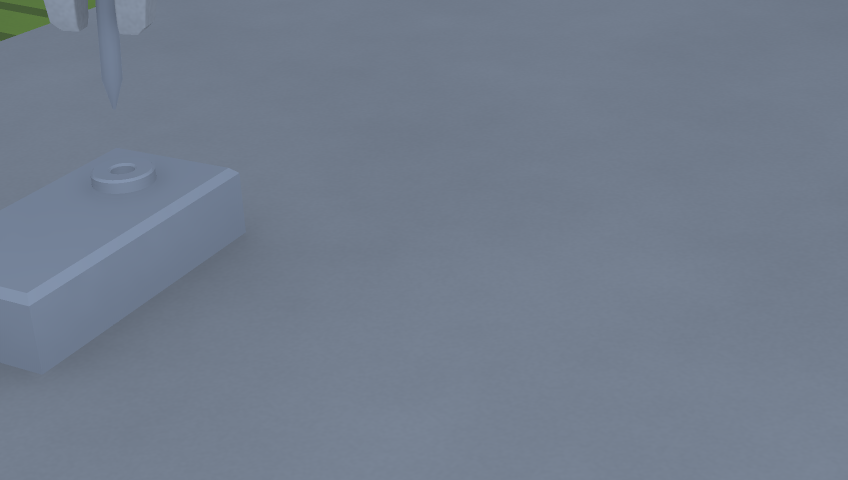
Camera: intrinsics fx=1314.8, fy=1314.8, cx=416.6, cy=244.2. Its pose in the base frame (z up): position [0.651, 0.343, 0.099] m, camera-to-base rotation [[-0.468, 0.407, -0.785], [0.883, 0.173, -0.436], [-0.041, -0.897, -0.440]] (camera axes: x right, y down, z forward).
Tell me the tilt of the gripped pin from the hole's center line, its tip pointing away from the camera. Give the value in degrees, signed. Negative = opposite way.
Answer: -1

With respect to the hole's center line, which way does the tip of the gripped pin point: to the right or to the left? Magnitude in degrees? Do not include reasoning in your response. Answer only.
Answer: 4° left

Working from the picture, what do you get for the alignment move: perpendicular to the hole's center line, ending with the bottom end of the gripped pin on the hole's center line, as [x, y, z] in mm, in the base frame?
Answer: [1.1, 0.8, 0.0]

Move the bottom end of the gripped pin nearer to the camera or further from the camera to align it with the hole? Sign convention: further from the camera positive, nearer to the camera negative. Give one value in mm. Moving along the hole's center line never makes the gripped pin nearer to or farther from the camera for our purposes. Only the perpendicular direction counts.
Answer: -1

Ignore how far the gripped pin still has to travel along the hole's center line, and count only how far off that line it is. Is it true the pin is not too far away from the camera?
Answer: No

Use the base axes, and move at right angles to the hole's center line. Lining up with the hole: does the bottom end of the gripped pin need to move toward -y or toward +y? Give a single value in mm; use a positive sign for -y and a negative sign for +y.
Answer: -1

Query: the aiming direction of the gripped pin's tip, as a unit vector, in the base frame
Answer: [0.06, -0.04, -1.00]

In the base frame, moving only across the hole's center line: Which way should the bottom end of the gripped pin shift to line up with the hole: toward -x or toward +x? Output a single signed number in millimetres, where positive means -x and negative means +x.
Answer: -1
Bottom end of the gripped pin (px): (114, 108)
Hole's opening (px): (122, 168)
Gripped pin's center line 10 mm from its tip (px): (109, 50)
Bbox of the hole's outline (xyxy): [109, 163, 134, 173]
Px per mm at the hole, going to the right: 6.1
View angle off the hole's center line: 68°
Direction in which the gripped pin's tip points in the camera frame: [-0.02, 0.91, 0.40]
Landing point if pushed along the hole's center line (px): (122, 165)
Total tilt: 4°
